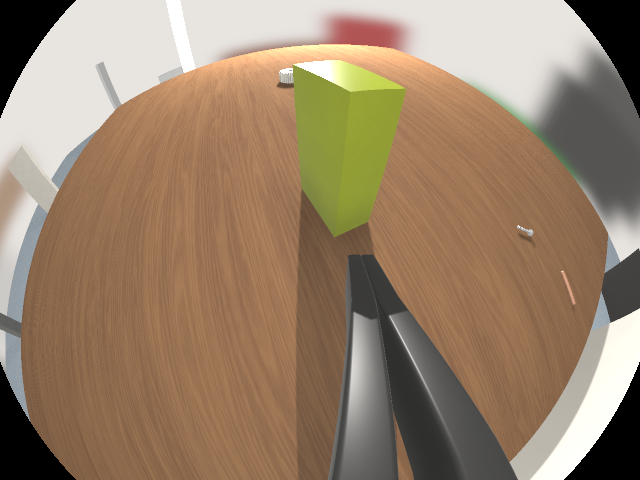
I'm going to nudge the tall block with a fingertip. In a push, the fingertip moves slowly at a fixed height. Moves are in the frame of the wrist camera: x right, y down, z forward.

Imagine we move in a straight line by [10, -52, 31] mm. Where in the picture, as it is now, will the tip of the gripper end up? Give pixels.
[365, 171]

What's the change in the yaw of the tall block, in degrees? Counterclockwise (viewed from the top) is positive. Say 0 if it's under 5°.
17

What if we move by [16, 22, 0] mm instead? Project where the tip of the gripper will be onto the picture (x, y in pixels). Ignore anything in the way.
[393, 323]

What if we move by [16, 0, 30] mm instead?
[378, 265]

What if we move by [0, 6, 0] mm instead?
[358, 289]
